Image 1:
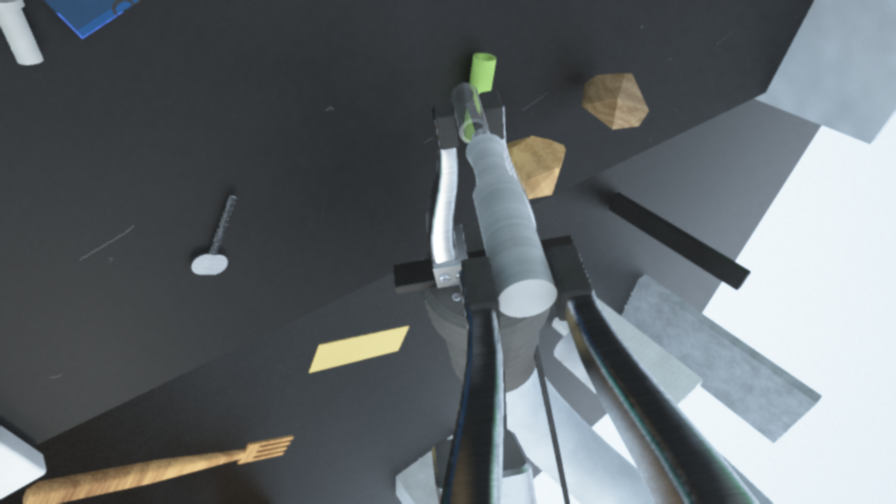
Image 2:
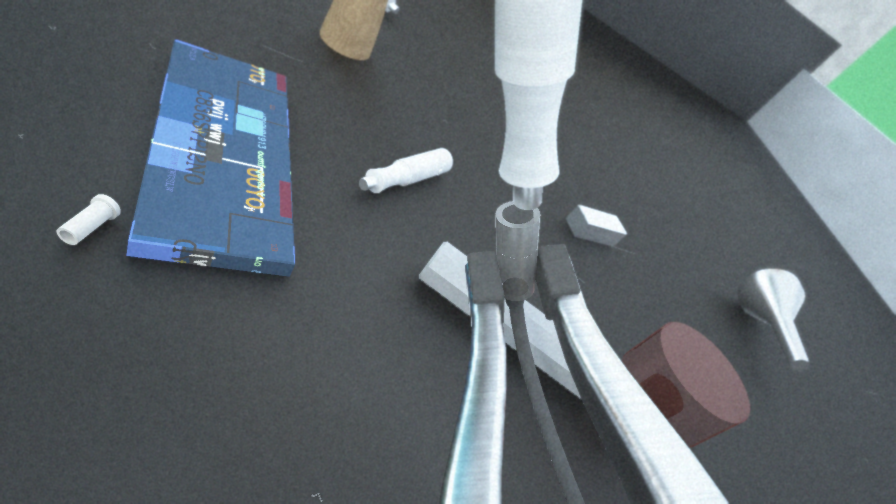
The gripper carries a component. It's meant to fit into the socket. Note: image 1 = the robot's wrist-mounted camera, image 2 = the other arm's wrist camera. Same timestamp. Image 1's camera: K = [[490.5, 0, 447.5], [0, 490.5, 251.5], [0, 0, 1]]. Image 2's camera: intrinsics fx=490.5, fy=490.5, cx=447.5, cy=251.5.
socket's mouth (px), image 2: (517, 214)

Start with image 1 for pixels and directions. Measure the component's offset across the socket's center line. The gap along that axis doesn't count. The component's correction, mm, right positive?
-2 mm

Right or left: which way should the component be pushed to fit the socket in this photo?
It should be pushed to the left.
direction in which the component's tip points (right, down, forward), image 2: [0.06, 0.74, 0.67]
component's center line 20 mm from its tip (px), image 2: (531, 118)

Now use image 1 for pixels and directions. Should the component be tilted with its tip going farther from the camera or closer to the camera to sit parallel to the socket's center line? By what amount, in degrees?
0°
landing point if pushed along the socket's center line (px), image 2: (526, 213)
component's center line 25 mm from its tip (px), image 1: (494, 183)
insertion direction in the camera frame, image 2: [0.07, 0.73, 0.68]
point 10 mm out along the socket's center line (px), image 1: (478, 148)
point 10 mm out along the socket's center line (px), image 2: (519, 177)
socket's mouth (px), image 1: (474, 131)
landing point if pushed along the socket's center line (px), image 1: (479, 130)
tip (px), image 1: (481, 136)
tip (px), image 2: (527, 201)

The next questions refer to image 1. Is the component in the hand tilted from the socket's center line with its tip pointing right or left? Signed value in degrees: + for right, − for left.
0
